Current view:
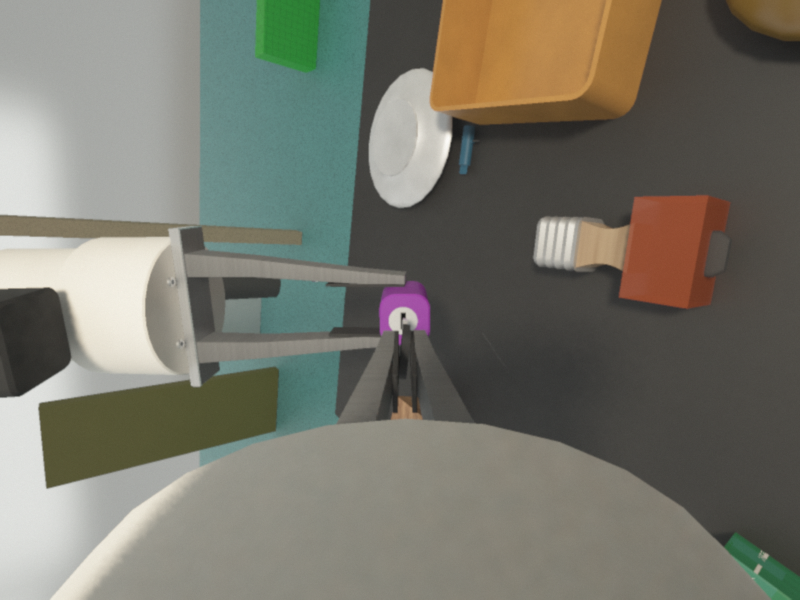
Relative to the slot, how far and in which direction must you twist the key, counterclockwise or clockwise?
Twist it 6.3° counterclockwise.
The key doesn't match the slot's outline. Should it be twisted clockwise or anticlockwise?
anticlockwise
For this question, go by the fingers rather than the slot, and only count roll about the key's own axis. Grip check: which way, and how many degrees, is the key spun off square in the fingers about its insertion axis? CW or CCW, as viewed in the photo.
CW 6.3°
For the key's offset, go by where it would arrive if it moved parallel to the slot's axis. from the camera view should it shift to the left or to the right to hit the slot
to the left
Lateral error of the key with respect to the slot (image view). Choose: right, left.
Right
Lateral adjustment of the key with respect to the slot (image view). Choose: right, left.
Left
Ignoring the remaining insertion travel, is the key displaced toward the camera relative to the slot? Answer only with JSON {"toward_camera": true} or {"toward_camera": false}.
{"toward_camera": true}
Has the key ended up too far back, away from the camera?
No
